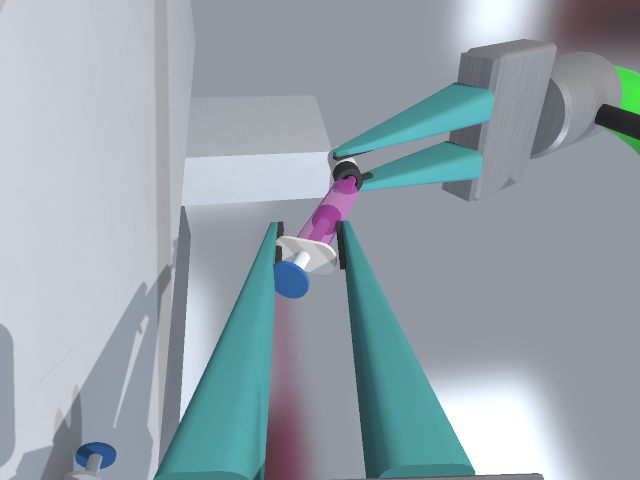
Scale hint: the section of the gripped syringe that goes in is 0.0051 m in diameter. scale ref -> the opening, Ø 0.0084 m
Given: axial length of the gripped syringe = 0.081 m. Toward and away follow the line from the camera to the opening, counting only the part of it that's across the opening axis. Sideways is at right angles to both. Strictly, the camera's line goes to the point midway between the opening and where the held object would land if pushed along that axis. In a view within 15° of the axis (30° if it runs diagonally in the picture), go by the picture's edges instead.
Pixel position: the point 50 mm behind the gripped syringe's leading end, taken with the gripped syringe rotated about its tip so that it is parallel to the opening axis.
(374, 233)
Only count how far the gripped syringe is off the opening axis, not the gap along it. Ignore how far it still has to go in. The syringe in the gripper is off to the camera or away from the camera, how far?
To the camera, 4 mm.
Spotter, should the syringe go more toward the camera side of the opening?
No
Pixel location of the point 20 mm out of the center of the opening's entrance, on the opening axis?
(356, 200)
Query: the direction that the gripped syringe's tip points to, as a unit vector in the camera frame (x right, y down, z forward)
[0.33, -0.53, 0.78]
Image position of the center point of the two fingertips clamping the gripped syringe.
(309, 224)
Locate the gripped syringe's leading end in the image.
(352, 179)
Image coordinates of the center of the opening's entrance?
(349, 182)
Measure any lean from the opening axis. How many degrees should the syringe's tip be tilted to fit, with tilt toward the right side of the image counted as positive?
-24°
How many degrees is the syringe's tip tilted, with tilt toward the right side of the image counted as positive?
24°
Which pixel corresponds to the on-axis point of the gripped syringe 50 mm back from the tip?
(317, 233)
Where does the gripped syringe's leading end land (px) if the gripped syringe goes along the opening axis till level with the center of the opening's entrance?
(349, 174)
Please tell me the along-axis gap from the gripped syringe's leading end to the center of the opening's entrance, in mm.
6 mm
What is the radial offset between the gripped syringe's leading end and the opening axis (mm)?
4 mm
